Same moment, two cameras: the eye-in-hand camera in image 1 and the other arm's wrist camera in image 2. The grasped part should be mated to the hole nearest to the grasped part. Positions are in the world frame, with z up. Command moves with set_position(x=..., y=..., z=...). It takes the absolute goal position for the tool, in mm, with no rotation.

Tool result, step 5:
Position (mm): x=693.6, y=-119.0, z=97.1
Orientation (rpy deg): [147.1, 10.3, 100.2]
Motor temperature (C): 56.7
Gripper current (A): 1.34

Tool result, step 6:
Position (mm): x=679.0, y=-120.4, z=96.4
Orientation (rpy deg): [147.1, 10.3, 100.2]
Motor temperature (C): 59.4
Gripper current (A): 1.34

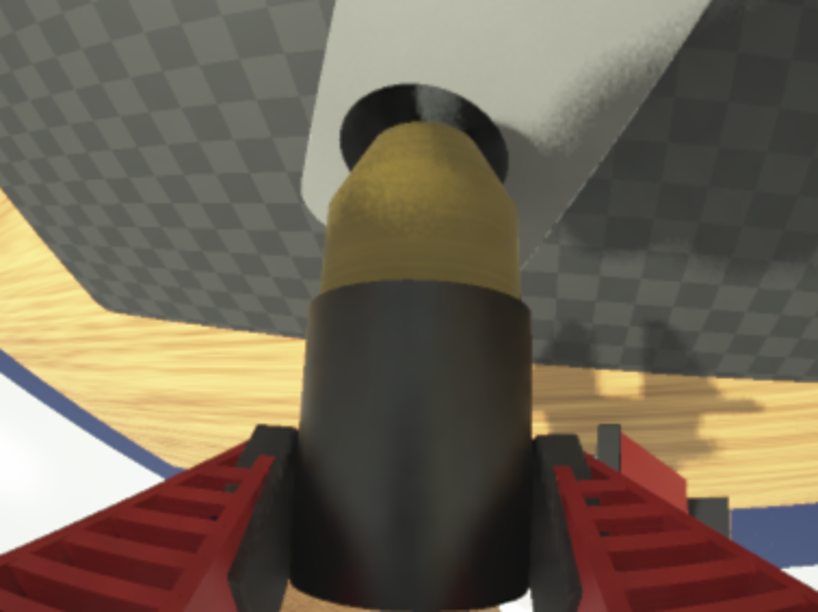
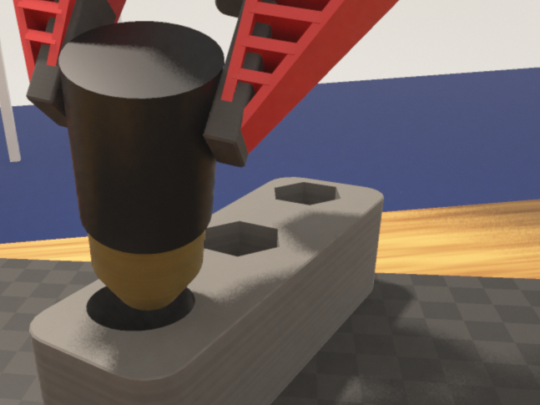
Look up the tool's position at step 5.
x=693.6, y=-119.0, z=97.1

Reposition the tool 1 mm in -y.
set_position(x=679.0, y=-121.4, z=96.4)

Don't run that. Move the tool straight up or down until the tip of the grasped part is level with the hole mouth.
set_position(x=679.0, y=-120.4, z=93.1)
